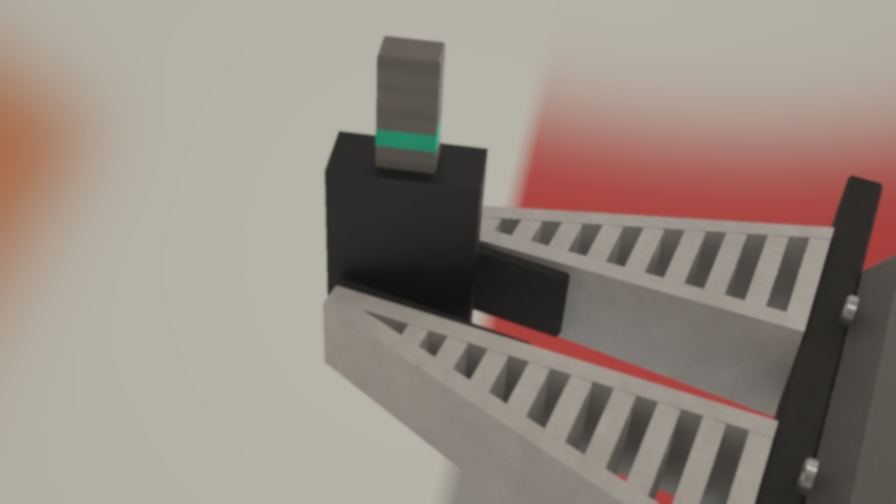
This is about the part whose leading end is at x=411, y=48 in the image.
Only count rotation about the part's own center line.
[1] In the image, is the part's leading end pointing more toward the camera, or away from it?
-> Toward
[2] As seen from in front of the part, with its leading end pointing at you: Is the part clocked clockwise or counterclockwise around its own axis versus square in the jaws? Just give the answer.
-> Counterclockwise
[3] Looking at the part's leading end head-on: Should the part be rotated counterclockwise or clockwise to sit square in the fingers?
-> Clockwise
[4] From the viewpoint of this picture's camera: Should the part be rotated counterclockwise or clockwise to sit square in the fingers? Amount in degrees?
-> Clockwise, 16°
